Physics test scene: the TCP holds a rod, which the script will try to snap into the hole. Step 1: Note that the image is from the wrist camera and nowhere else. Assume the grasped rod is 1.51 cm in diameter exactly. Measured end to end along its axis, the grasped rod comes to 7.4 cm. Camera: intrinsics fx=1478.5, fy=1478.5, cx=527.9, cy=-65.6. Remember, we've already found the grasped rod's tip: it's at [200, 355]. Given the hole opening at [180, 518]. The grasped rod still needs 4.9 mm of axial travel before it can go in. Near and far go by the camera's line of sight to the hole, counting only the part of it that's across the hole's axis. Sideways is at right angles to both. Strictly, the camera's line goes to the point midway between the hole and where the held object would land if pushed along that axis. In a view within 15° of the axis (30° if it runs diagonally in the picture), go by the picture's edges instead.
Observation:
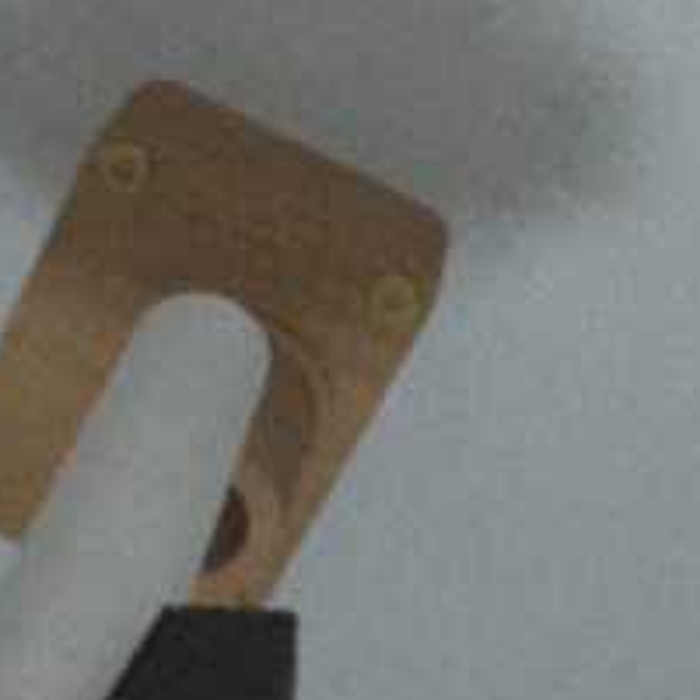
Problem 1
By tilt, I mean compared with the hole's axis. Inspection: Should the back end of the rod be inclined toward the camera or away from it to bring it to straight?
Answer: The back end should be inclined 1.8° away from the camera.
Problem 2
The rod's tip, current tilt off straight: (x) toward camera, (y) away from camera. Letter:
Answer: y
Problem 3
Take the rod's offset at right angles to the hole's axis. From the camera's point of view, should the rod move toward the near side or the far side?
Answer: Toward the far side.
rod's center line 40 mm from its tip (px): [90, 608]
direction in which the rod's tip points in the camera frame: [0.01, -0.25, 0.97]
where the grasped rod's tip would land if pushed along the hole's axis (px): [211, 332]
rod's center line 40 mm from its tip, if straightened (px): [75, 615]
